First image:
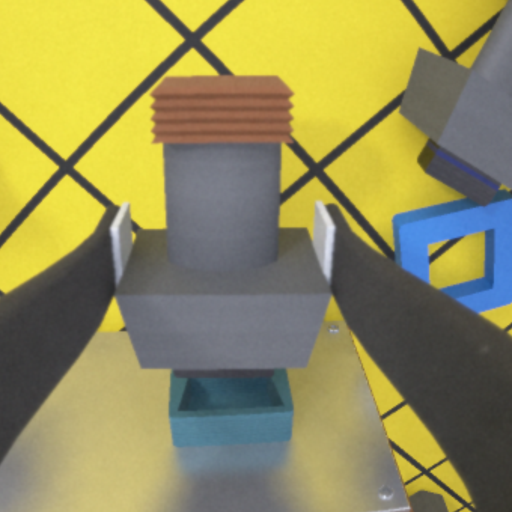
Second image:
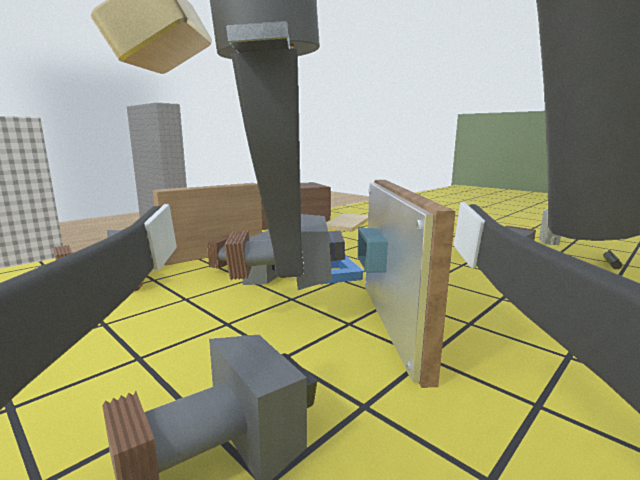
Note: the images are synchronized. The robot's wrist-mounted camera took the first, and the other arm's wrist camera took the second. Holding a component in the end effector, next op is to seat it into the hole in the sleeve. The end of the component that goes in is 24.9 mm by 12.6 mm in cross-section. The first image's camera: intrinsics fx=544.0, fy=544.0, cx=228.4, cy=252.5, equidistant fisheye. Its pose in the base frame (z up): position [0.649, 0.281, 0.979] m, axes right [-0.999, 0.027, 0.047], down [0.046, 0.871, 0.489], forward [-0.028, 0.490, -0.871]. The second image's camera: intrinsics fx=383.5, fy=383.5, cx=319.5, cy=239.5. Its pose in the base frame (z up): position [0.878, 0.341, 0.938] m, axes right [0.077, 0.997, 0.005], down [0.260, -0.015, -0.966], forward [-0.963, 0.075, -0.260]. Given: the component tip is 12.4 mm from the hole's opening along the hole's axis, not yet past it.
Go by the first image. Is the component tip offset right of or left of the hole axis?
Left
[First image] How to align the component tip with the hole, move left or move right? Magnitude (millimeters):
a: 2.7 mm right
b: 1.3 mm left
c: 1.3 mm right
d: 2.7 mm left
c
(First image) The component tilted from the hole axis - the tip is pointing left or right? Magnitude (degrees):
Left, 2 degrees
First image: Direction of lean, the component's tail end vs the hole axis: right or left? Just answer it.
Right
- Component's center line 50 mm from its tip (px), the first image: (222, 175)
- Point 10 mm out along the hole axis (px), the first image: (228, 361)
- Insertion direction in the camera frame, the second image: [1.00, -0.02, 0.08]
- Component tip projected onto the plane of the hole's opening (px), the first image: (225, 397)
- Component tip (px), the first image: (223, 363)
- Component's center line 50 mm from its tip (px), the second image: (263, 252)
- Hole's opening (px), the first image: (229, 388)
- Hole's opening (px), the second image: (362, 249)
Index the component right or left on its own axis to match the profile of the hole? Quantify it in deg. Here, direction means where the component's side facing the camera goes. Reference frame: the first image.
Right, 2 degrees
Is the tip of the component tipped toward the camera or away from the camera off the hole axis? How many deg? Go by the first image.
Toward, 5 degrees
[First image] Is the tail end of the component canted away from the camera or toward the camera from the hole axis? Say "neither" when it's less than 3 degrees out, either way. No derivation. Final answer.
Away
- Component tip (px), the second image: (343, 245)
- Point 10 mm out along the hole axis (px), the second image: (346, 249)
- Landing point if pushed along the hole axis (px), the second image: (362, 244)
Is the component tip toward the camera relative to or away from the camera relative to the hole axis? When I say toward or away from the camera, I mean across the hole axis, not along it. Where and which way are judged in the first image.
Toward
